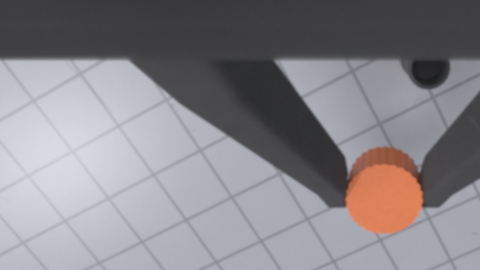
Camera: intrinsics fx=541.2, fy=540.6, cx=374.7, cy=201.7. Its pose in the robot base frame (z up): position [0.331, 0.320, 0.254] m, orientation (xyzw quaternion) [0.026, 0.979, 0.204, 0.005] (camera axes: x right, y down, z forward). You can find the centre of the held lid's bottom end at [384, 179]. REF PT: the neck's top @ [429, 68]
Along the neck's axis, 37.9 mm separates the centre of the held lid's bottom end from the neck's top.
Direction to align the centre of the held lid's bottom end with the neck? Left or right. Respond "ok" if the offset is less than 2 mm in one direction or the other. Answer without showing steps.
Right
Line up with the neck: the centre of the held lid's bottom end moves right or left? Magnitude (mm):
16.6 mm right
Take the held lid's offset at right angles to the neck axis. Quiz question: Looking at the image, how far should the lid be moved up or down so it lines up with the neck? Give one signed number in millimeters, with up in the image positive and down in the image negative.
+29.0 mm
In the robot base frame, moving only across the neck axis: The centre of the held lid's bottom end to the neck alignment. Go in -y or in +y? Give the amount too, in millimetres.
28.1 mm -y
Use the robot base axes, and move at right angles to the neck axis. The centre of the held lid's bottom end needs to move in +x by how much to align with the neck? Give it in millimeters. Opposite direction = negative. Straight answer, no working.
-18.1
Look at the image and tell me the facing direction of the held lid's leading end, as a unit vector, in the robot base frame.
[-0.03, -0.03, -1.00]
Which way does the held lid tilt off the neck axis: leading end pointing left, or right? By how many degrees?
1° right
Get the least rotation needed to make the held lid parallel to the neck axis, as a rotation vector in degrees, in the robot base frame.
[2, -1, 0]
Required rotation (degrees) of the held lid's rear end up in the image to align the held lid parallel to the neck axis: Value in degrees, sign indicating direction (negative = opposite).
2
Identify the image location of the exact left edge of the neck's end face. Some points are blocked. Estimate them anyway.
[407, 68]
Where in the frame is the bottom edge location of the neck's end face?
[428, 89]
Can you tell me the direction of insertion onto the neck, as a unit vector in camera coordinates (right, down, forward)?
[0.00, -0.40, 0.92]
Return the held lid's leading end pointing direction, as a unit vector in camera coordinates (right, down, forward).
[0.02, -0.43, 0.90]
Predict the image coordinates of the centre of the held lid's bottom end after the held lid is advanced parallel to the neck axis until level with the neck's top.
[382, 144]
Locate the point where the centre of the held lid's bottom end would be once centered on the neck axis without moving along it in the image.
[440, 90]
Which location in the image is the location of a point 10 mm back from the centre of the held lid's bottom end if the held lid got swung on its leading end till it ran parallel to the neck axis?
[385, 191]
